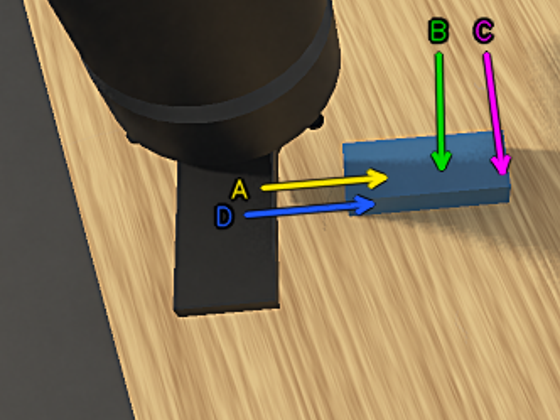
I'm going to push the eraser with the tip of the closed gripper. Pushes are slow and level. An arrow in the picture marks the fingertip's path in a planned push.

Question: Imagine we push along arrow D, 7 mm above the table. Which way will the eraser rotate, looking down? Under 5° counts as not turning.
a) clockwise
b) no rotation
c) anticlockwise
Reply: c
